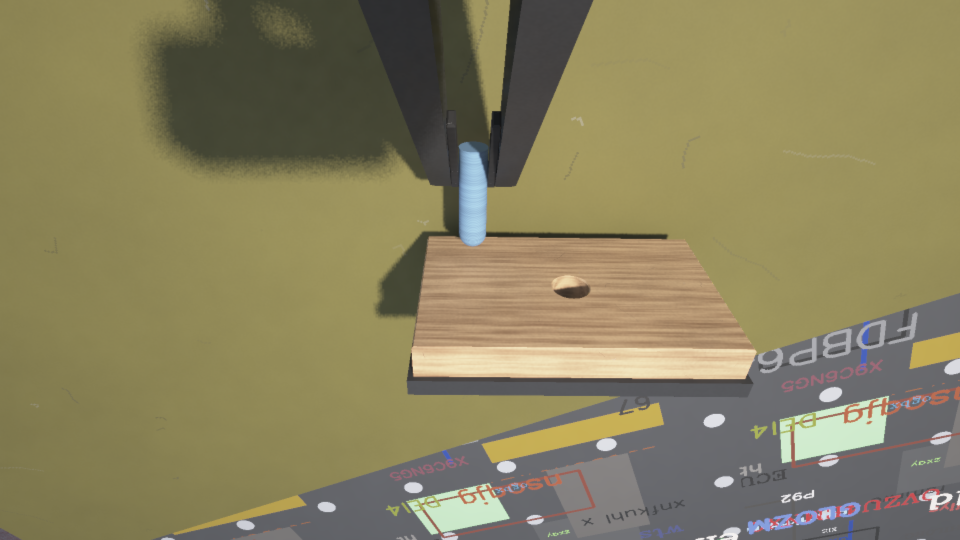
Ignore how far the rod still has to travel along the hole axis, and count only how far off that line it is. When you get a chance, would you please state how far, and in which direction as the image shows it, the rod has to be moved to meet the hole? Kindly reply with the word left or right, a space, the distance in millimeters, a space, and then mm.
right 30.9 mm
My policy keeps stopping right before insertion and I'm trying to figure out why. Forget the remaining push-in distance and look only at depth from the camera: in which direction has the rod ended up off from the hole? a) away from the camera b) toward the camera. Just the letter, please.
a
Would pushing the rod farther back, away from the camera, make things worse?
Yes
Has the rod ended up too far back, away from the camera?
Yes
